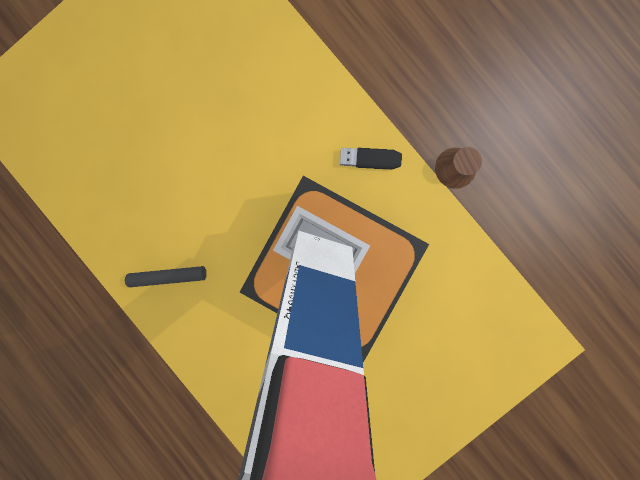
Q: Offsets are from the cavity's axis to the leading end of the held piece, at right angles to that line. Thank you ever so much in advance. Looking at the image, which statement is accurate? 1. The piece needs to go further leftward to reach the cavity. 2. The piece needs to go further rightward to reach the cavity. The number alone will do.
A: 1

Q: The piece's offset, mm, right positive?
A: 0.8 mm

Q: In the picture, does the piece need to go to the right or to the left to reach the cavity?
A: It needs to go to the left.

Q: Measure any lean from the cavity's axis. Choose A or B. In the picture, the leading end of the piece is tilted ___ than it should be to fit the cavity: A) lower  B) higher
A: B

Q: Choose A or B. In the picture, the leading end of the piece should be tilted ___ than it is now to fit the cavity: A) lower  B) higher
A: A

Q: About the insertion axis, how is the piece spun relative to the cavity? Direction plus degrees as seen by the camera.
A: CCW 9.1°

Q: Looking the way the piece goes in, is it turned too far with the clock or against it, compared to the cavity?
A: Against it

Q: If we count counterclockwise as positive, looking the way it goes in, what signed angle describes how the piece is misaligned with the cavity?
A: 9.1°
